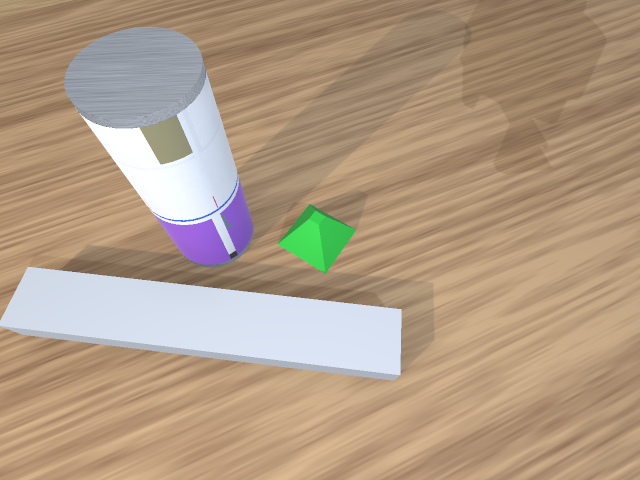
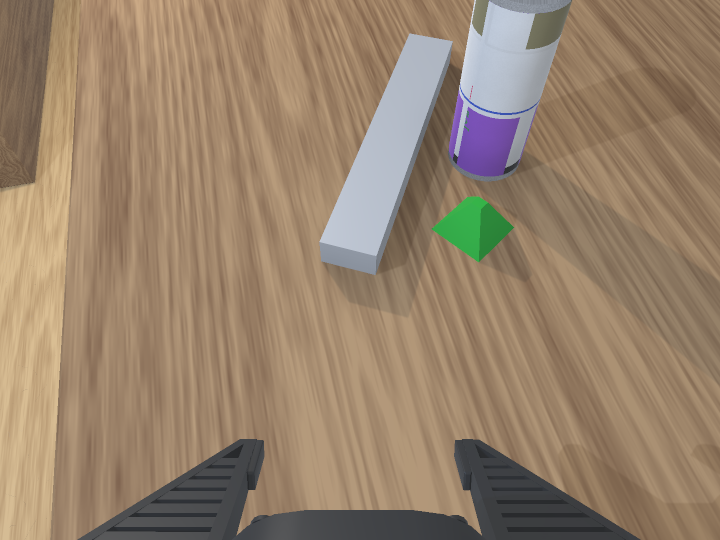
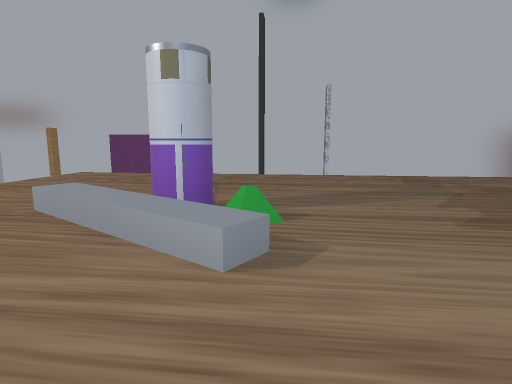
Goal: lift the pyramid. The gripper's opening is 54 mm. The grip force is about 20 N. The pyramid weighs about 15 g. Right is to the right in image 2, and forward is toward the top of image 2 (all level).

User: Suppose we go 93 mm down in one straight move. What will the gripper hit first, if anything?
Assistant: Nothing
